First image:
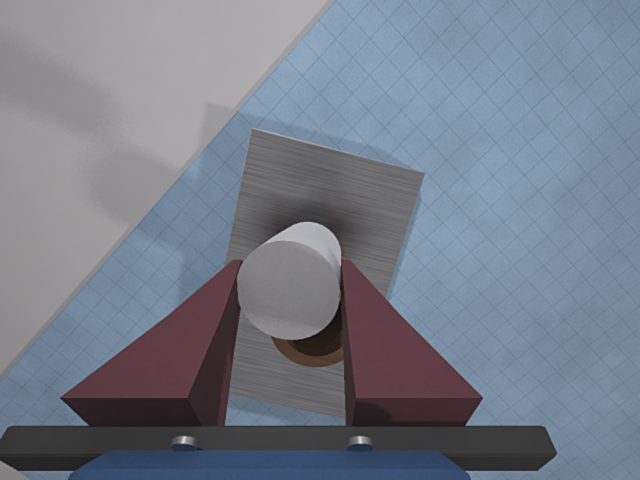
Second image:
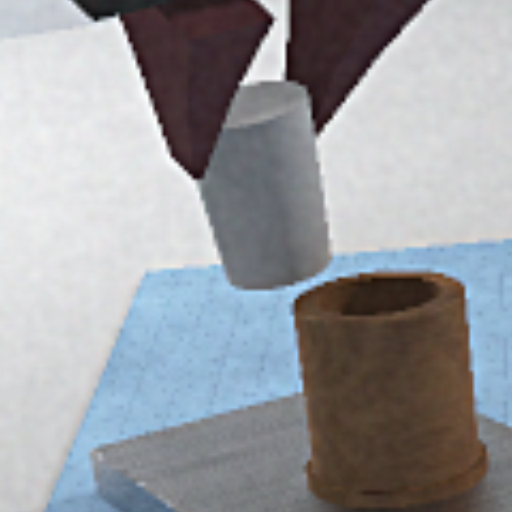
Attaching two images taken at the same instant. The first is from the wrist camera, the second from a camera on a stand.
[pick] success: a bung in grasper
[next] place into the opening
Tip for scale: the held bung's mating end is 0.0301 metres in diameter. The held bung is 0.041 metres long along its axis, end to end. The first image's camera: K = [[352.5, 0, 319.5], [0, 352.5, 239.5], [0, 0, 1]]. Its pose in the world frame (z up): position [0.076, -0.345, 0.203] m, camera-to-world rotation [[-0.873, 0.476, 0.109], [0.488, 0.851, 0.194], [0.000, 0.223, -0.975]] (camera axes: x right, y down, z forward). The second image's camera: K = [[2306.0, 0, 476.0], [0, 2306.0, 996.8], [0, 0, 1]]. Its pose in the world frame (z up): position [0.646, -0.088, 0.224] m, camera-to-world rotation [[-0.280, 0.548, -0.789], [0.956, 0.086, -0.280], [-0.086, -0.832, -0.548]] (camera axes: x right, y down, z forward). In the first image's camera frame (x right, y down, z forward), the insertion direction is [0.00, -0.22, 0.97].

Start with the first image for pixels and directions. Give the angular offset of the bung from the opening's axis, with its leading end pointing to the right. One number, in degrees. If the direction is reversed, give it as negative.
7
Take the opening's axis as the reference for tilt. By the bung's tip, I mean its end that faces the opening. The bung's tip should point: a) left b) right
a
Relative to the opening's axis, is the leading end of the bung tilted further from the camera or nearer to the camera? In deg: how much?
1° nearer
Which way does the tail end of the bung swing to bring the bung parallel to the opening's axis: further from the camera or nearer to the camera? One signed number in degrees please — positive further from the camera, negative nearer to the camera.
-1
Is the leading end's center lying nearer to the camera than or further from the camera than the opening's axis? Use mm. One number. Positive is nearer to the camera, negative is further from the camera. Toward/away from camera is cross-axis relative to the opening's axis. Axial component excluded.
33
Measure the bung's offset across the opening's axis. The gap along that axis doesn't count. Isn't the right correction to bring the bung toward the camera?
No
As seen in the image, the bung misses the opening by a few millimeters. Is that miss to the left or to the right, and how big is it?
To the left, 5 mm
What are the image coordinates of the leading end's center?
[308, 254]
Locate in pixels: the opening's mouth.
[316, 324]
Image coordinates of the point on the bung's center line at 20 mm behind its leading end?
[299, 269]
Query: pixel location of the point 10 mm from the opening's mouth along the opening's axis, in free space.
[316, 335]
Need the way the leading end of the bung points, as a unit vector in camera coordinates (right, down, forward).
[0.12, -0.24, 0.96]
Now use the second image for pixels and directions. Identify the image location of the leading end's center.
[279, 267]
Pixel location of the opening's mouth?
[378, 295]
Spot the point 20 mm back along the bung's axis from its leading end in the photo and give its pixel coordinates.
[262, 189]
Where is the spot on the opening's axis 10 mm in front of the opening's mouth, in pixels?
[373, 254]
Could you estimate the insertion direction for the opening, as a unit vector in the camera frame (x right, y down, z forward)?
[0.09, 0.83, 0.55]
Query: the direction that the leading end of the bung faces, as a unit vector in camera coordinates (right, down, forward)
[0.16, 0.77, 0.62]
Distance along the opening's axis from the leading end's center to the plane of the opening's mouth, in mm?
3 mm
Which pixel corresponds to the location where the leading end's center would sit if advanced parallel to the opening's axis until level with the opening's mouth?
[280, 279]
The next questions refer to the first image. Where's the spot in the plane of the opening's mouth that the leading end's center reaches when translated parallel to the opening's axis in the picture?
[308, 252]
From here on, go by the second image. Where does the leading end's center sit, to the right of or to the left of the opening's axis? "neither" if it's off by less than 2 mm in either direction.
Left
